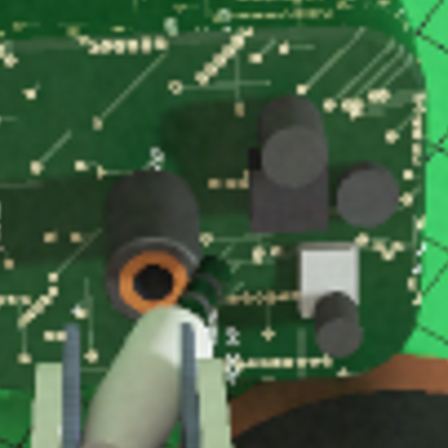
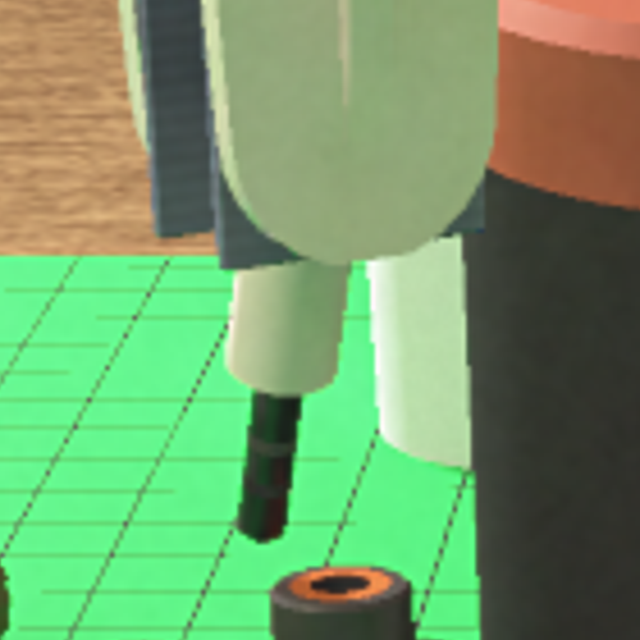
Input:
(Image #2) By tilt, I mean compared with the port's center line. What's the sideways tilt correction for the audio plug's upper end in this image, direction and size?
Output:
Left, 9°
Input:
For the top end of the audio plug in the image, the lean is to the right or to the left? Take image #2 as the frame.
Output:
right
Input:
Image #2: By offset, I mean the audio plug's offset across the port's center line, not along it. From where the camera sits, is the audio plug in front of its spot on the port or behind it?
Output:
behind
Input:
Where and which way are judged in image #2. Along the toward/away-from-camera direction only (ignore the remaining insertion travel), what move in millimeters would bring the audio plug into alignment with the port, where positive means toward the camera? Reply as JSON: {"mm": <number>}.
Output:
{"mm": 4.3}
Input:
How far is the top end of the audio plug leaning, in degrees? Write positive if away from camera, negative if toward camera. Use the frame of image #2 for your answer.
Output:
-17°
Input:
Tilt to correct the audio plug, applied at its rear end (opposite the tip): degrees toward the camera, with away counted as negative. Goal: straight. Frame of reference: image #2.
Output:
-17°
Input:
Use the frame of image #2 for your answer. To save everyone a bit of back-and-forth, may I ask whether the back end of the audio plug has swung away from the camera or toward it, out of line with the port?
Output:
Toward
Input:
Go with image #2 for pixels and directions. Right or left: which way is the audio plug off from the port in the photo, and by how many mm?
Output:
Left, 5.3 mm
